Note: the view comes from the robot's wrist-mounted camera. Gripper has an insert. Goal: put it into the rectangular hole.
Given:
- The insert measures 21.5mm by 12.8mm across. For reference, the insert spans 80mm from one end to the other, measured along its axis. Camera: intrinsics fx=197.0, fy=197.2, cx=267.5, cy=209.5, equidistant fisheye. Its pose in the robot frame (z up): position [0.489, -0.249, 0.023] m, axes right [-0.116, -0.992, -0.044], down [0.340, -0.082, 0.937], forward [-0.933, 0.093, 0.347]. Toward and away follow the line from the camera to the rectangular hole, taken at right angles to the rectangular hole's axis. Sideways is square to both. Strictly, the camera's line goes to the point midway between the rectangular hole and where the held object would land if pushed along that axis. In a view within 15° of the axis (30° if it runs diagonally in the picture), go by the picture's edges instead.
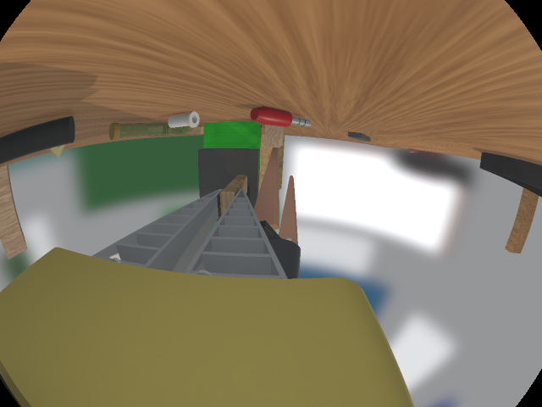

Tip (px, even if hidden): [242, 184]
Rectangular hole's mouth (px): [243, 195]
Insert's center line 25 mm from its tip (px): [238, 188]
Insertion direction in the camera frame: [0.02, -0.35, 0.94]
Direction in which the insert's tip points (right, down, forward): [0.02, -0.34, 0.94]

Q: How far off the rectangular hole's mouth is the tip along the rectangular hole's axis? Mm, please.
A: Unclear from this far: roughly 2 to 28 mm. A closer look would help.
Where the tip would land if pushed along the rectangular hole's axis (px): [242, 182]

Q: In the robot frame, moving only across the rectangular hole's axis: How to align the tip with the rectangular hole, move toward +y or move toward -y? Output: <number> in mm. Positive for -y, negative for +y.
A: 1

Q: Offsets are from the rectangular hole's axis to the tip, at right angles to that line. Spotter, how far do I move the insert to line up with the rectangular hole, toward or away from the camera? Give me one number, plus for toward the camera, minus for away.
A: -14 mm

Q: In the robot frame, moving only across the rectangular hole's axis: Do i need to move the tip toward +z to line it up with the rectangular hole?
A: Yes

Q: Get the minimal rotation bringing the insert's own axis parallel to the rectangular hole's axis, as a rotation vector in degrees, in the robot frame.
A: [0, -1, 0]

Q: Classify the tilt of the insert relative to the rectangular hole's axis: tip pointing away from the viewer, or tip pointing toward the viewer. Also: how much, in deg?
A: 1° away

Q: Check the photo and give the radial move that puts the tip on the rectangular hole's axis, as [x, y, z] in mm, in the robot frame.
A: [-0.1, -1.0, 16.3]

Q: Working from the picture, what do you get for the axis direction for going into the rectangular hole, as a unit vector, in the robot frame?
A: [-1.00, 0.09, 0.00]
